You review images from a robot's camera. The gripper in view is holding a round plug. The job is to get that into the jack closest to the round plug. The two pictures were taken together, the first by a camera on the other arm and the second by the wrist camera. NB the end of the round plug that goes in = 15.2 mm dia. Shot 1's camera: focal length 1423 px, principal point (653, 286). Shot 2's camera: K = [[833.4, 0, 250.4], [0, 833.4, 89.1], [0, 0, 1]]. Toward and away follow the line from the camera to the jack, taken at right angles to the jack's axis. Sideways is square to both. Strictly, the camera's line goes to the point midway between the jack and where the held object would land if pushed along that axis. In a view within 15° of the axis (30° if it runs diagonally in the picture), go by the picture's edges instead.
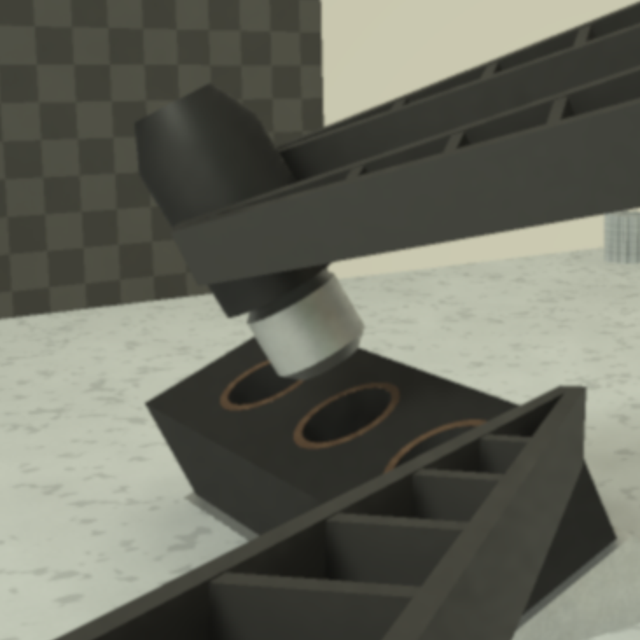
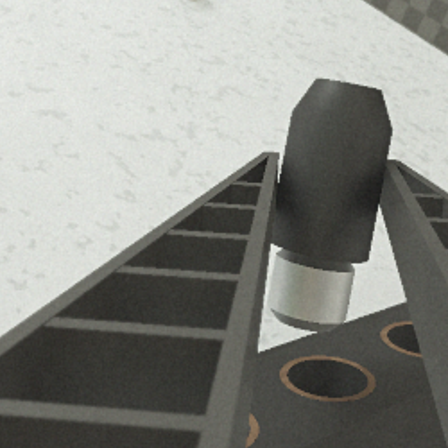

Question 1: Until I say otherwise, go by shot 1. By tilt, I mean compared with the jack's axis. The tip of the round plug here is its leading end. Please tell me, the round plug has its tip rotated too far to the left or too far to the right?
Too far to the right.
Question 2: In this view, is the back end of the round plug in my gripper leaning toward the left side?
Yes
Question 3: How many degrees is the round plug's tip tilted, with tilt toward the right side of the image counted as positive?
5°
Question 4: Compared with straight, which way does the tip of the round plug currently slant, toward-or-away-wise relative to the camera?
Toward the camera
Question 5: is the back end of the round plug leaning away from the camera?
yes
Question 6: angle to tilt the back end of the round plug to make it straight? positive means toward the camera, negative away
+11°
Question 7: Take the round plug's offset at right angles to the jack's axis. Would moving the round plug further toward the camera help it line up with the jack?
No
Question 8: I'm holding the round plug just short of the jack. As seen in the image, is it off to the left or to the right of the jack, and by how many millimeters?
To the right, 1 mm
